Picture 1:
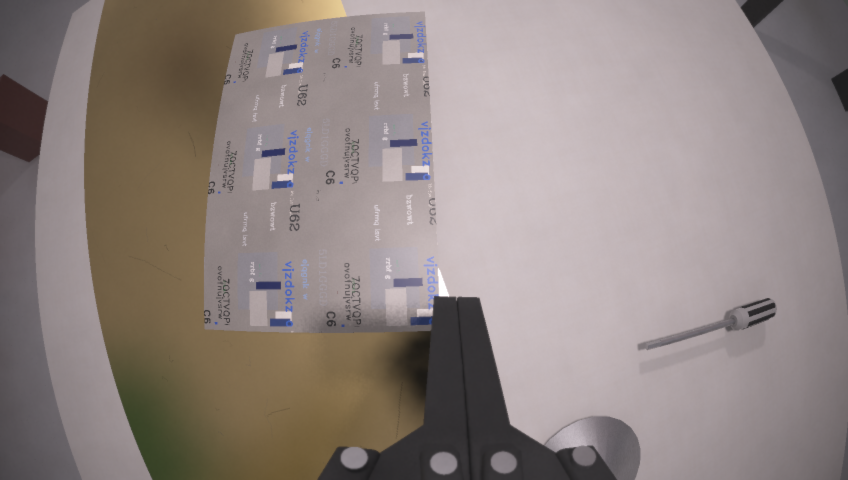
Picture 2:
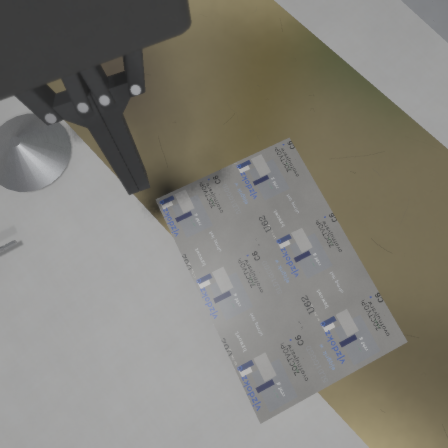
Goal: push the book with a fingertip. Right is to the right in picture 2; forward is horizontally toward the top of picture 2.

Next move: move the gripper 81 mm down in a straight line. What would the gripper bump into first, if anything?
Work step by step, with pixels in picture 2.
Path of the gripper's tip: [137, 182] to [162, 214]
Height above the table: 84 mm to 3 mm
After 59 mm, a finger hits the book at [162, 197].
Answer: The book
